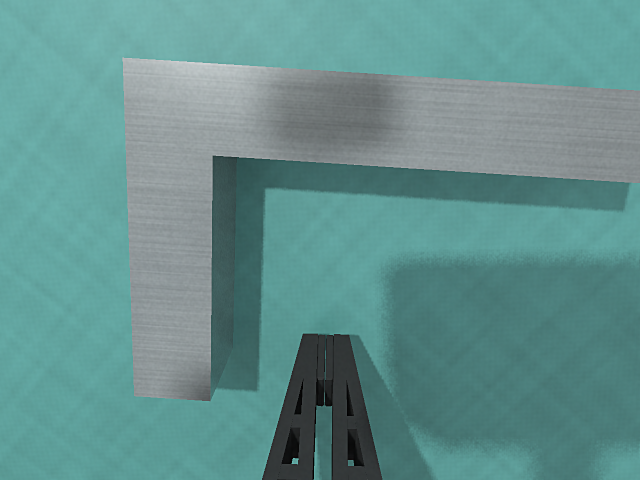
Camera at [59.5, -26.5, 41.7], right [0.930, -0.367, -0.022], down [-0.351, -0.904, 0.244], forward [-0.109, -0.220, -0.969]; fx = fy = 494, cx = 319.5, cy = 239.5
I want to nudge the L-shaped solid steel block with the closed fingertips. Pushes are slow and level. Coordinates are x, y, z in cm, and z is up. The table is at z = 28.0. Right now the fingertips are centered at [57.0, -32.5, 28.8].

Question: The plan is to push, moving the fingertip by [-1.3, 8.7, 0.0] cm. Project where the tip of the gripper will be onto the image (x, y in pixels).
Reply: [152, 69]

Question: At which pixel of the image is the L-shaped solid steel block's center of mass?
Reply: [312, 173]

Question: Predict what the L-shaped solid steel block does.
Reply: It slides, and turns clockwise by about 35° (seen from above).

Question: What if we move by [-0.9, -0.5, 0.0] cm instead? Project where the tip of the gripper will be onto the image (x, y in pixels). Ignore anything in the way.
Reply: [302, 372]

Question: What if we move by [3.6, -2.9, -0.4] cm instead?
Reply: [471, 387]
